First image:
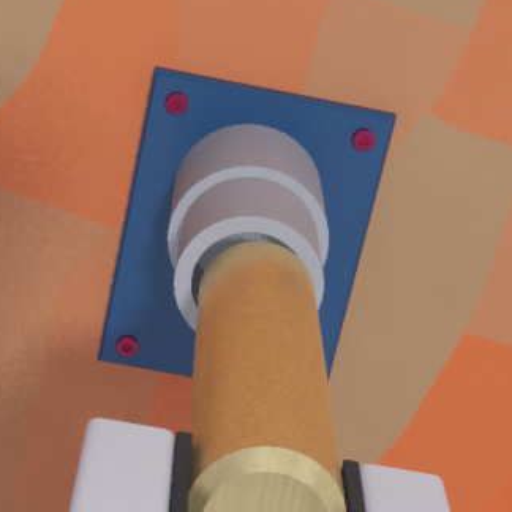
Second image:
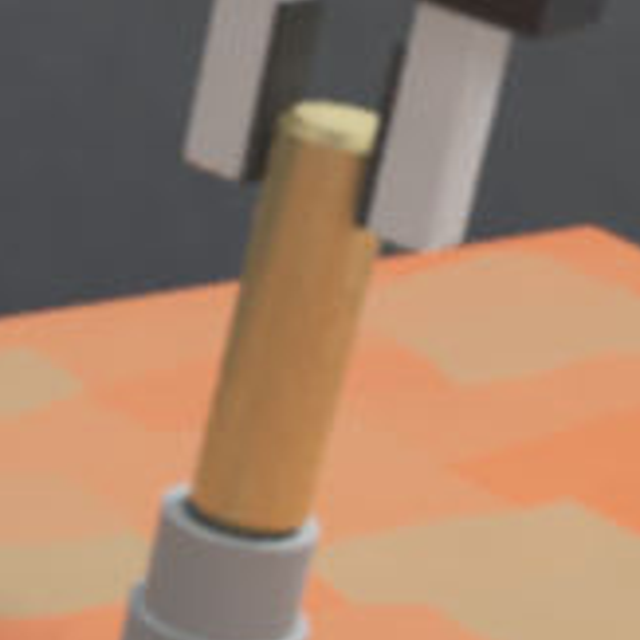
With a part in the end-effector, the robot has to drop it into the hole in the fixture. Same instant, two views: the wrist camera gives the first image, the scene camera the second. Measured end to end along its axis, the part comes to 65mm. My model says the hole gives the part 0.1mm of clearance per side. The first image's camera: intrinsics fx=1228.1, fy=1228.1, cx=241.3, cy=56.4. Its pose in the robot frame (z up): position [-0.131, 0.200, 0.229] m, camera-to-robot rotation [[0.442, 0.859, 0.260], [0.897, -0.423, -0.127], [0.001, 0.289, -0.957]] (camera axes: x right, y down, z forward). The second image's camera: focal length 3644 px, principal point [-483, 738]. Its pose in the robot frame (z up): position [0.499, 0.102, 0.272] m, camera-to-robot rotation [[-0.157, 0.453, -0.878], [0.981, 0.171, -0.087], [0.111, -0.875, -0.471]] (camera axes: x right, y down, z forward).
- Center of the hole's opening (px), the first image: [248, 285]
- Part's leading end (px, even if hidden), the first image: [256, 290]
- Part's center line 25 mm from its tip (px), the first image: [259, 362]
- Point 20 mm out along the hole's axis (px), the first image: [249, 346]
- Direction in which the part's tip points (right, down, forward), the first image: [0.00, -0.24, 0.97]
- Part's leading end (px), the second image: [246, 515]
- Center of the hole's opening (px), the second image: [240, 515]
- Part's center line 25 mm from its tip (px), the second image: [283, 369]
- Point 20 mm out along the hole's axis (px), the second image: [266, 399]
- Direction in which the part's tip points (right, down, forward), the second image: [-0.14, 0.89, 0.43]
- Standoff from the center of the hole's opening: 1 mm
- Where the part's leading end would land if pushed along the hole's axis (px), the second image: [245, 518]
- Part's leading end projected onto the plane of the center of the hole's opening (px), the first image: [256, 288]
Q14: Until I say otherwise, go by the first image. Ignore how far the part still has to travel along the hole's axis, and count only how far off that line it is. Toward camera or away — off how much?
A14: 1 mm away from the camera.
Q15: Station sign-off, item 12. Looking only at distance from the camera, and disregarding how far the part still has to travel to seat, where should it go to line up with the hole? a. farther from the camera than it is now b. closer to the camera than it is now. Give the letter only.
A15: b
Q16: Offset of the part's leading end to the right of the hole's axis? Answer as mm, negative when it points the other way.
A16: 1
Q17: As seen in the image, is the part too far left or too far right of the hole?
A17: Too far right
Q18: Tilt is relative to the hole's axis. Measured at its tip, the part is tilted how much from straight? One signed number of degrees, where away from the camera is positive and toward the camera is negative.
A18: +3°
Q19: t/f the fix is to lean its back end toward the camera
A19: false
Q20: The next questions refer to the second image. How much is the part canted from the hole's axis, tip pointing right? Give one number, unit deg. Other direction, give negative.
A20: -1
